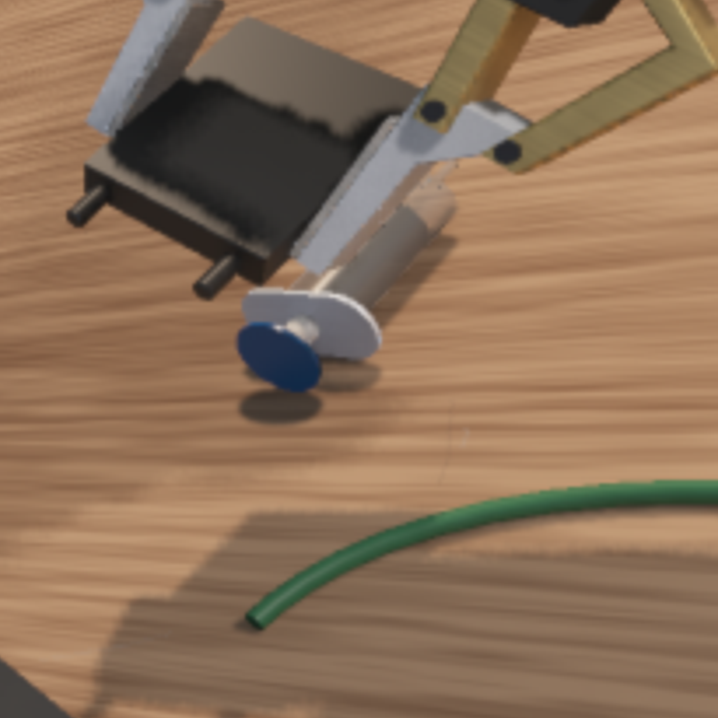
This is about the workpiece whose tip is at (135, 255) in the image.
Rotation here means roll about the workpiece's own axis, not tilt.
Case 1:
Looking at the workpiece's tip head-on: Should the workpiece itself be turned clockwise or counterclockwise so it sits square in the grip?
Clockwise
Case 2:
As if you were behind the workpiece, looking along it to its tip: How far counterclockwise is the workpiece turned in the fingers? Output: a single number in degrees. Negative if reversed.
-8
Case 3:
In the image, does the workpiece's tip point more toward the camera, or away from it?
Toward
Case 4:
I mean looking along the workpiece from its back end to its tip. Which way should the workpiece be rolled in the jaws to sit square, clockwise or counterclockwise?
Counterclockwise
